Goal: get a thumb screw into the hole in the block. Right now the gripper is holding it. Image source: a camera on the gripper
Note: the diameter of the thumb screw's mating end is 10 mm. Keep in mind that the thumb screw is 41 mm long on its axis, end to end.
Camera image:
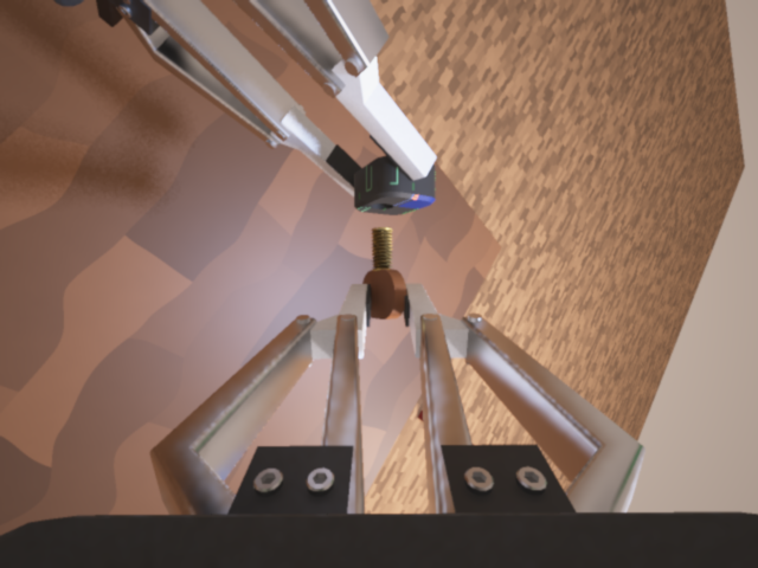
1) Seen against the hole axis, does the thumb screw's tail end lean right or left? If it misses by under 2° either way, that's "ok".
ok
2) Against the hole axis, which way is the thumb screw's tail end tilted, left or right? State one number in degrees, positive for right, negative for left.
0.4
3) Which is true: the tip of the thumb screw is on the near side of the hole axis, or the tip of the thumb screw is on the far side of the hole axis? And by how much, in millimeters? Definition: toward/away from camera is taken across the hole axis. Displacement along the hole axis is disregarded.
Can't tell exactly from this view: probably between 4.0 mm to the near side and 6.0 mm to the far side. I'd look again from closer, or from another side.
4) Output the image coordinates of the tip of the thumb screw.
(381, 229)
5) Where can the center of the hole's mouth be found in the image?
(381, 206)
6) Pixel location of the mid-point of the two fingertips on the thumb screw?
(386, 294)
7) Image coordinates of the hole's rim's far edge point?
(381, 209)
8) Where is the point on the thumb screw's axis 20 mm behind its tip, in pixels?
(382, 272)
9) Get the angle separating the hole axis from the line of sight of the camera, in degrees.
76.8
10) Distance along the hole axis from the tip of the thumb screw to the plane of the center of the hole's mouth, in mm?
10.3 mm
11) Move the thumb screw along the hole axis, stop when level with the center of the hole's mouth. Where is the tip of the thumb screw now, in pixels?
(381, 206)
